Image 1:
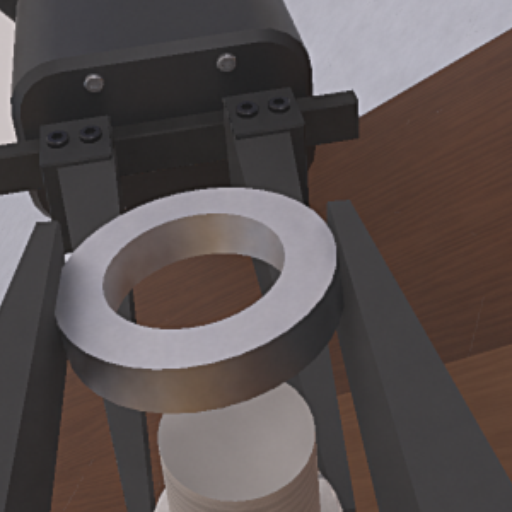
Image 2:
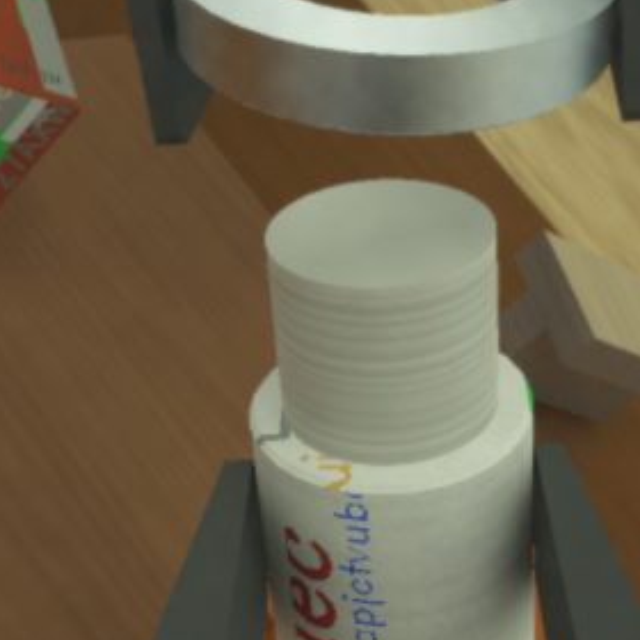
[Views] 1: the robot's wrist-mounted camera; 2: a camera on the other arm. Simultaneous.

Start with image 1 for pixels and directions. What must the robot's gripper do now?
Swing the gripped spacer's tail end 5 degrees right and 6 degrees to the near side, pivoting on its leading end. Shift the gripped spacer 2.4 mm right and 2.3 mm to the near side. Then guide it straight on.
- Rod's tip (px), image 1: (235, 430)
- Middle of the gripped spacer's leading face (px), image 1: (202, 308)
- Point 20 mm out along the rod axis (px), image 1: (223, 323)
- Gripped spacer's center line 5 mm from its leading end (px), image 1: (195, 277)
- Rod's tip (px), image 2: (380, 229)
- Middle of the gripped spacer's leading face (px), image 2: (394, 30)
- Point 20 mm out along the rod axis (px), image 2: (368, 30)
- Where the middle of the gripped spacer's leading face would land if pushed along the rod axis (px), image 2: (404, 240)
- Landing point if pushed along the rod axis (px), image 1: (217, 419)
